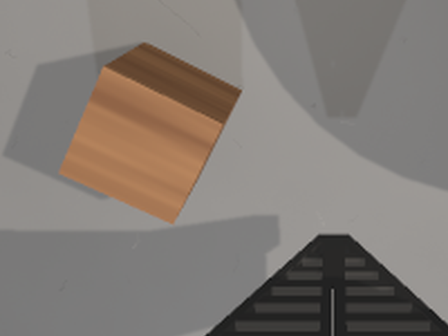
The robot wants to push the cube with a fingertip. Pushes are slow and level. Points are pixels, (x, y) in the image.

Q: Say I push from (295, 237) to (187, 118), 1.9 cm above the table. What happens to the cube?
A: It slides, and turns counterclockwise by about 25° (seen from above).
